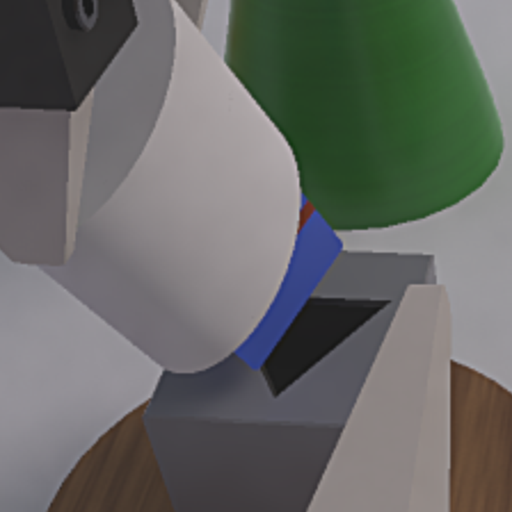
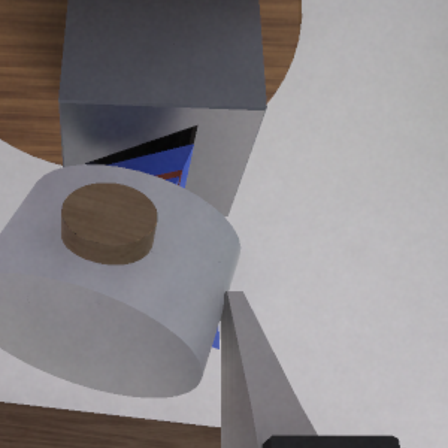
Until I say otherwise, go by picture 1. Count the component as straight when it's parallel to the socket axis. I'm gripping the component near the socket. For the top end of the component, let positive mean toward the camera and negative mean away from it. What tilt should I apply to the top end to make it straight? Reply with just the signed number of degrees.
-11
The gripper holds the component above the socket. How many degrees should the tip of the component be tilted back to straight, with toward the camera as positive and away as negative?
+11°
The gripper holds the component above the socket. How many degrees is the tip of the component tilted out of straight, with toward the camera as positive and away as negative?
-11°
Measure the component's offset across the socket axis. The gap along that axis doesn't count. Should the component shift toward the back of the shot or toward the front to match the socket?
Toward the front
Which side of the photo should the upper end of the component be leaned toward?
The right.
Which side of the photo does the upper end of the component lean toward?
The left.
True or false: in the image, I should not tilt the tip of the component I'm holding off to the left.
False
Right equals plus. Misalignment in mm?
-3.0 mm
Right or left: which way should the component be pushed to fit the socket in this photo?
It should be pushed to the right.
